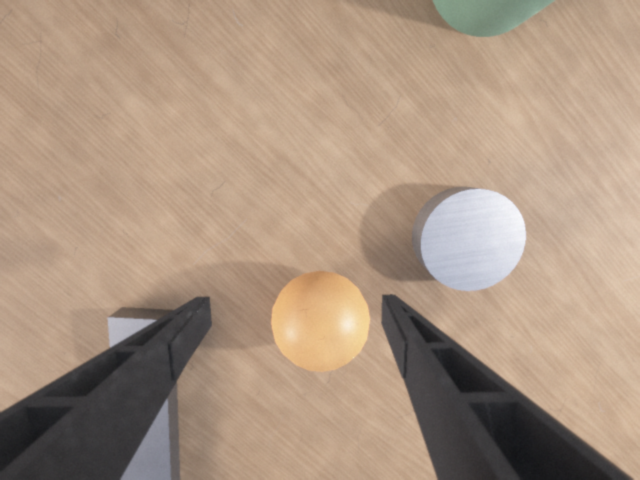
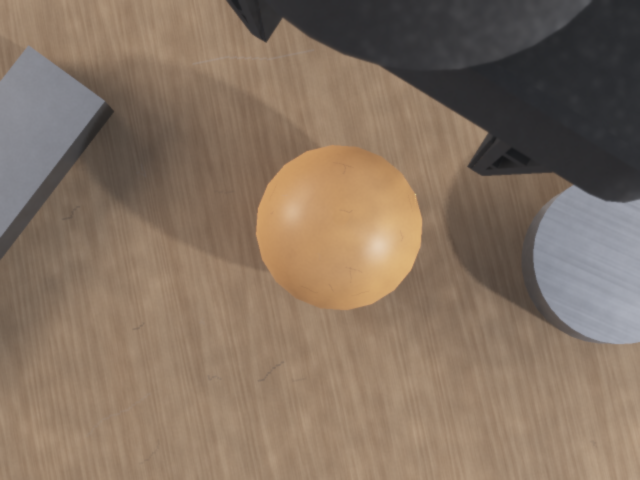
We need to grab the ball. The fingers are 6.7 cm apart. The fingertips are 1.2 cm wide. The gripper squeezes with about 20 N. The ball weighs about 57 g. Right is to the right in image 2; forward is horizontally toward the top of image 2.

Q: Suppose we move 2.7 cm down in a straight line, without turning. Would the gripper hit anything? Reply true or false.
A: false
